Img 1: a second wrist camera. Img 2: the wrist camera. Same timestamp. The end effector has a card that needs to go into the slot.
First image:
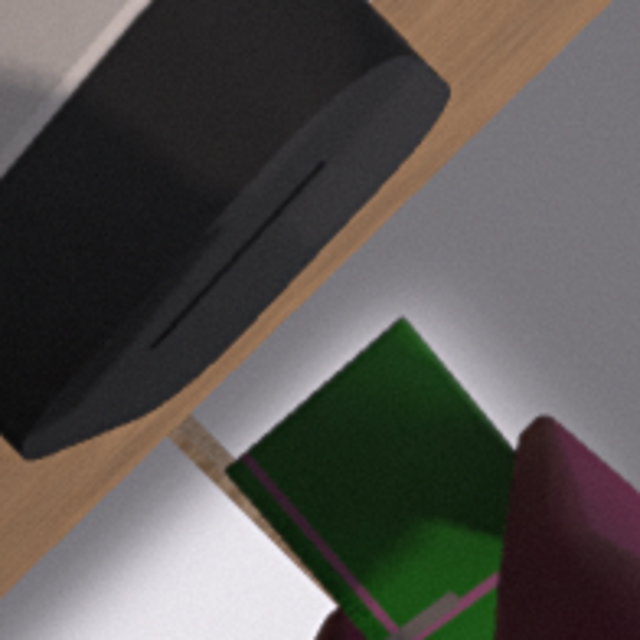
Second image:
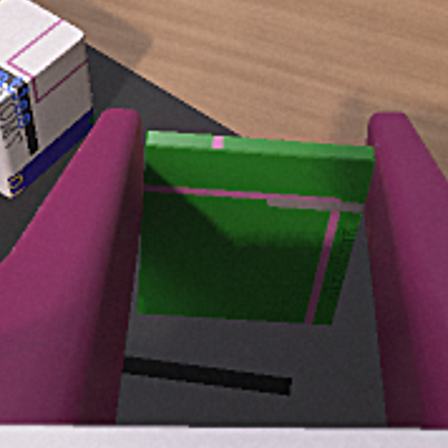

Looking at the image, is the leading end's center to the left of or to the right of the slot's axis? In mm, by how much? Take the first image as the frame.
4.0 mm left

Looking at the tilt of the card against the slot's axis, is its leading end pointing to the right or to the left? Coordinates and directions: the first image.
right

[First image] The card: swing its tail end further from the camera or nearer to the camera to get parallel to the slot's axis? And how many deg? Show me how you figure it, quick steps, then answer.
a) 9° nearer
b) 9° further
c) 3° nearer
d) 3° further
If it were straight, the card would be seen about 85° from end-on
It's seen about 88° from end-on
Its tail end leans 88 - 85 = 3° further from the camera, so its leading end points nearer to the camera
Answer: c

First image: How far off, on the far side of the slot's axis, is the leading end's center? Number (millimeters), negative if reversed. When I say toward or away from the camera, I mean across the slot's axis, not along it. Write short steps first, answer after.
The first image: leading end at (310, 395), slot at (235, 258)
The second image: leading end at (234, 312), slot at (198, 374)
Let g be the gap along the axis, d the offset away from the first image's camera, and s the offset to the right in the first image
s ≈ -4.0 mm
In the first image it looks 13.9 mm out along the axis: 0.98 g + 0.2 d = 13.9
In the second image it looks 7.1 mm out along the axis: 0.49 g + 0.77 d + 0.4 s = 7.1
Solving: g = 13.7 mm, d = 2.6 mm
Answer: 2.6

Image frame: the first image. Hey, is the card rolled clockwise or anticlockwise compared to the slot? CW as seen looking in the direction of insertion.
anticlockwise
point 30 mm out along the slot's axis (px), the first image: (460, 488)
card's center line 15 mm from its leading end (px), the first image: (411, 514)
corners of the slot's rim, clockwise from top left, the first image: (320, 161), (327, 162), (156, 348), (145, 351)
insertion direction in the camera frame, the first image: [-0.70, -0.71, -0.05]
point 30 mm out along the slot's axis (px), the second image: (193, 240)
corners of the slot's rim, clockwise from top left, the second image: (109, 353), (292, 378), (289, 396), (105, 370)
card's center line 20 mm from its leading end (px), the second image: (250, 215)
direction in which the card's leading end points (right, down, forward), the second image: [-0.10, 0.71, 0.70]
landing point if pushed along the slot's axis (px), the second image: (234, 369)
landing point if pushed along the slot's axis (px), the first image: (208, 291)
